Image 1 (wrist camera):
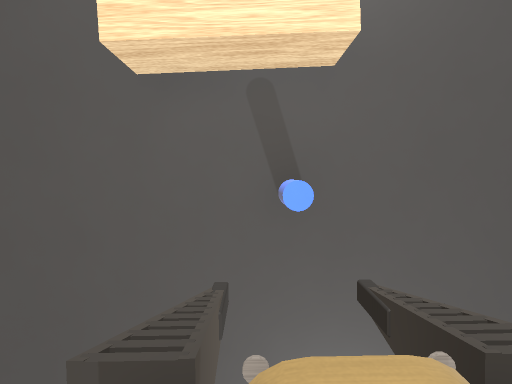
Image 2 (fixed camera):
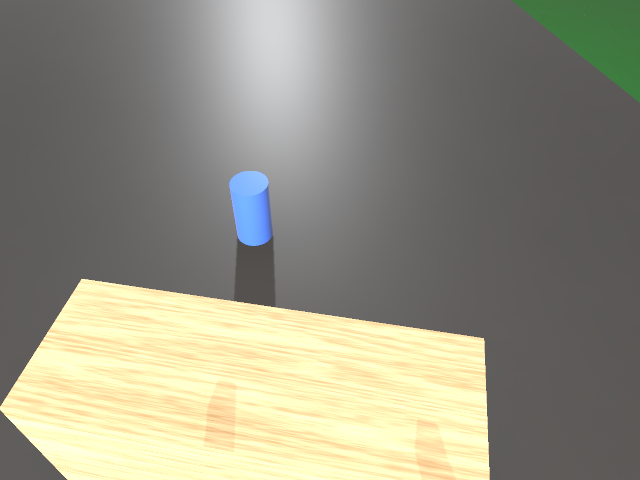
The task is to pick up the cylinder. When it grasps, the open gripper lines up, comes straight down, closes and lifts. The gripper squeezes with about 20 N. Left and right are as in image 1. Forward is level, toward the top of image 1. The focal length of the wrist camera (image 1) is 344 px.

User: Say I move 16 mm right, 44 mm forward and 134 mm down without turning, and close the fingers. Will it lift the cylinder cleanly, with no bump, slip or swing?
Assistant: Yes.

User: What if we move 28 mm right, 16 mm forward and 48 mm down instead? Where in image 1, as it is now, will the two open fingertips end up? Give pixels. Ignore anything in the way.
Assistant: [282, 236] and [379, 234]
